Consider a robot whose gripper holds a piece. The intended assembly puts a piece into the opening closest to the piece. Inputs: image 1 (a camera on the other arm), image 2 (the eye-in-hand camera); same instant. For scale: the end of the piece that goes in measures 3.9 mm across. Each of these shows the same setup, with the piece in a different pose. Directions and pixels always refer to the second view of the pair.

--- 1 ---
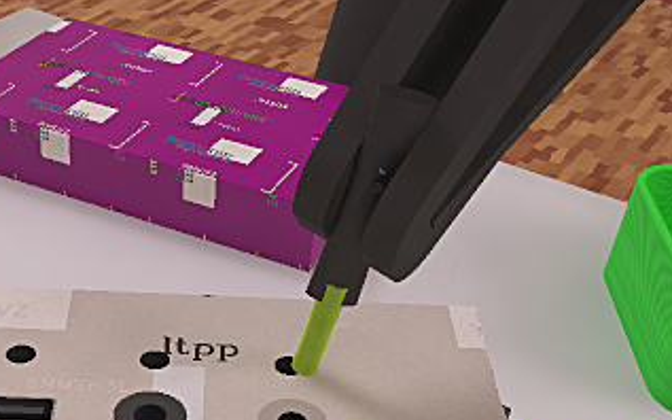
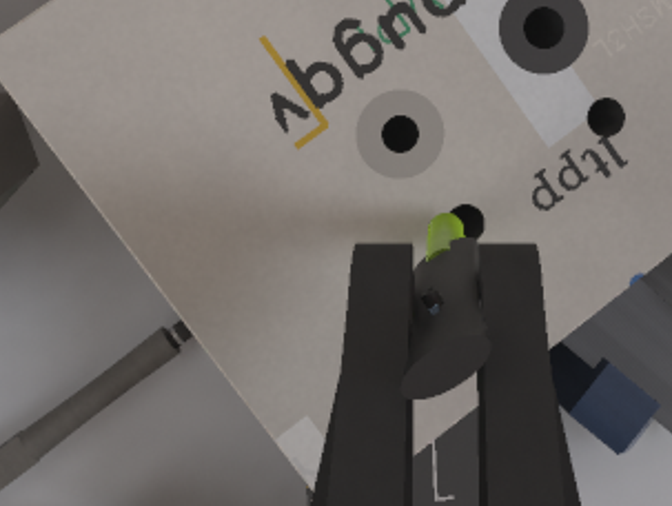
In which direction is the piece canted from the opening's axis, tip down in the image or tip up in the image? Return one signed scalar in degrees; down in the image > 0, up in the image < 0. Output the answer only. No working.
-2.8
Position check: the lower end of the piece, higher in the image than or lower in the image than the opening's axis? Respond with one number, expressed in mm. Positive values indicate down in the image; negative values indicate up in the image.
0.5
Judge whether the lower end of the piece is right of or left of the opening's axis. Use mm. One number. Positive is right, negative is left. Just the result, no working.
-2.3
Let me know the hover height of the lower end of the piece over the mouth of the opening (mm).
0.5

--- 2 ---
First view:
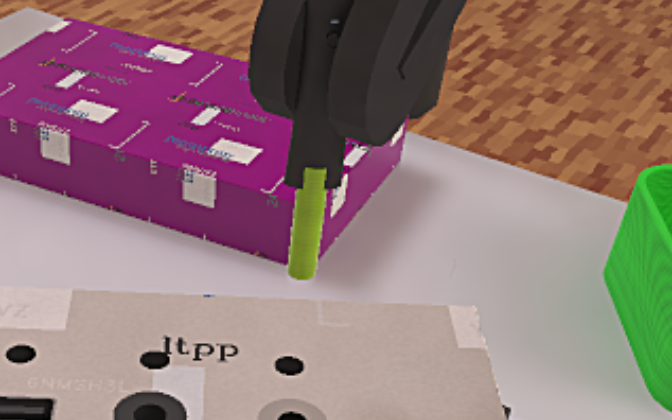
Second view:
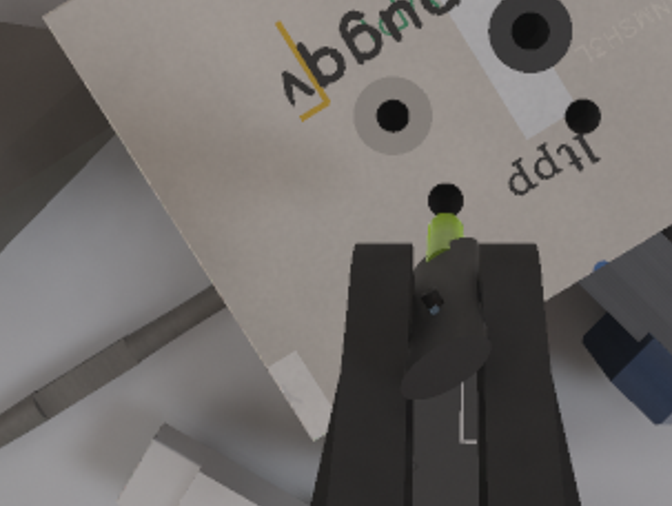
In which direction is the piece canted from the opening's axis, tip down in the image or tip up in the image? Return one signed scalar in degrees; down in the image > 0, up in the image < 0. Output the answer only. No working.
0.0
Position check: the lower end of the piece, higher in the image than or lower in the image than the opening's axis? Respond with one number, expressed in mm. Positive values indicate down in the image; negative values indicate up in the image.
0.0
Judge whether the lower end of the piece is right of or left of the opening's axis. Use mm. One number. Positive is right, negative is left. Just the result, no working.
0.0
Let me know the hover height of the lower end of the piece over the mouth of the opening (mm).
16.3
